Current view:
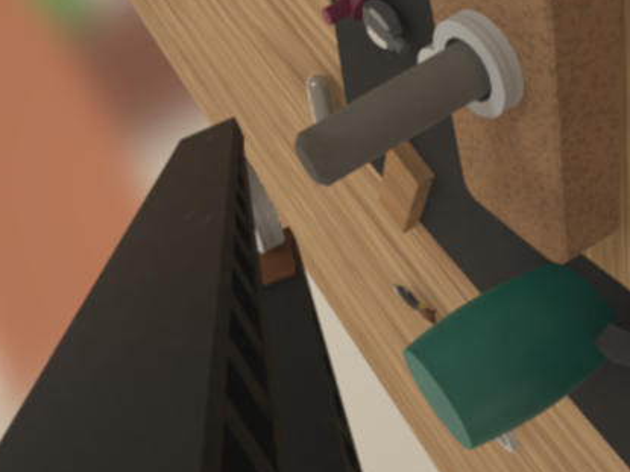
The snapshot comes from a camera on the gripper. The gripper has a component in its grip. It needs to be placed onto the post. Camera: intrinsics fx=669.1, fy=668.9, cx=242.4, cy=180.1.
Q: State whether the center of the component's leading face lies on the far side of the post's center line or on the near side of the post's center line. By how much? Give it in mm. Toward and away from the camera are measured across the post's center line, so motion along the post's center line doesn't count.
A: near side, 0.5 mm
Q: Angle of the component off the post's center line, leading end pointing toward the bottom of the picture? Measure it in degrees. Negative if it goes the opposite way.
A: 2
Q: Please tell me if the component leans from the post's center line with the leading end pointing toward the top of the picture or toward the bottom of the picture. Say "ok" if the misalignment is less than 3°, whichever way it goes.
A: ok
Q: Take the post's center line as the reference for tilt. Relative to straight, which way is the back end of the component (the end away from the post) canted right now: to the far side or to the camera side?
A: Camera side
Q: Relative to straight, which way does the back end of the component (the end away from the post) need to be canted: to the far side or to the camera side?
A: Far side
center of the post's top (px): x=306, y=163
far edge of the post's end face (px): x=302, y=165
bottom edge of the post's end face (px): x=317, y=183
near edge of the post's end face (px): x=310, y=161
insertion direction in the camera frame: [0.86, -0.50, 0.09]
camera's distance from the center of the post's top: 16.0 cm
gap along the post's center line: 13.6 mm
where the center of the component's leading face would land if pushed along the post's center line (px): x=306, y=163
